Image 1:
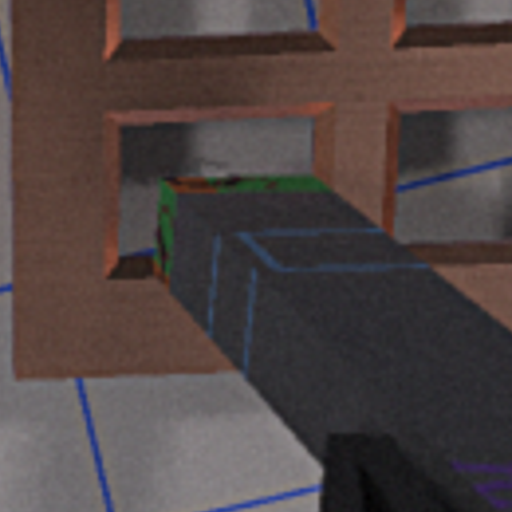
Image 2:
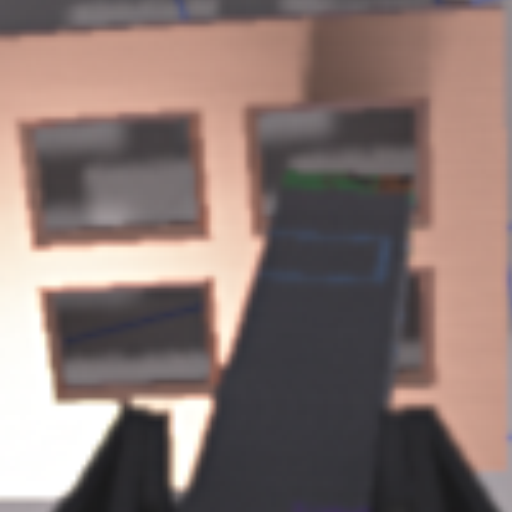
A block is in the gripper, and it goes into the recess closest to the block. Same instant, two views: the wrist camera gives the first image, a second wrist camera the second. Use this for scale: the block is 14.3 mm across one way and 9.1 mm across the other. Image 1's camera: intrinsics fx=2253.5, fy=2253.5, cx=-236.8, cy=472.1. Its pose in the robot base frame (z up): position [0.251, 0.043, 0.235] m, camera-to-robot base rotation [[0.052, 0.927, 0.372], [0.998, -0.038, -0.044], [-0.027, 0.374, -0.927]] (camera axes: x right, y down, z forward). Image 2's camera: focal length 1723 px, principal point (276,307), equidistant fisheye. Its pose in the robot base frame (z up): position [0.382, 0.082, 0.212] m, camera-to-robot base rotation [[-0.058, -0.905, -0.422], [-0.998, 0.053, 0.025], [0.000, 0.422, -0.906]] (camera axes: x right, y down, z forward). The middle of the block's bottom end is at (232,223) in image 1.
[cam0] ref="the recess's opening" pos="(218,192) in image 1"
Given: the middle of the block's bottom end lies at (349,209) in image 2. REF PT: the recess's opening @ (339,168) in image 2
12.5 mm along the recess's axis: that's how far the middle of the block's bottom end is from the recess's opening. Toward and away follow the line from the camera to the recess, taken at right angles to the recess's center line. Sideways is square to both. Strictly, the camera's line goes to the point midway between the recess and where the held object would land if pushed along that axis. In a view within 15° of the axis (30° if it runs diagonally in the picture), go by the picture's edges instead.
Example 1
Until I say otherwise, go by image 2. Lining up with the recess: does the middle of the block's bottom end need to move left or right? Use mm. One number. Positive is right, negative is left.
-1

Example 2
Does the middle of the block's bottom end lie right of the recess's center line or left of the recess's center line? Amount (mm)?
Right, 1 mm

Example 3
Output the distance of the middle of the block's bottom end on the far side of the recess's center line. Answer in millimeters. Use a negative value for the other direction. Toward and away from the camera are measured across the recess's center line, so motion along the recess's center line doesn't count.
0

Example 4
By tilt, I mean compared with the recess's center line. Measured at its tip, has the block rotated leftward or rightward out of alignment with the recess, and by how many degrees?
Rightward, 7°

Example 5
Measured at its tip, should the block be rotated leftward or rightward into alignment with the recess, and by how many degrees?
Leftward, 7°
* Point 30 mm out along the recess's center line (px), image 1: (274,283)
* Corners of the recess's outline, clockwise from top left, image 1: (121,128), (319,119), (313,255), (120,264)
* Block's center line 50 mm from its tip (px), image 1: (430,412)
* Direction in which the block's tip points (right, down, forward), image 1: [-0.09, -0.37, 0.92]
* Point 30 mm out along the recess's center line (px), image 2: (349,269)
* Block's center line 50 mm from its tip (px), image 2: (302,423)
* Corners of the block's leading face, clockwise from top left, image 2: (286,169), (414,175), (411,250), (286,244)
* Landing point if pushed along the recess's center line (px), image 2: (345,171)
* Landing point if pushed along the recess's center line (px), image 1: (211,189)

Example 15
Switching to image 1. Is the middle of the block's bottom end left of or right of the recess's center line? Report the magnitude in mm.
0 mm
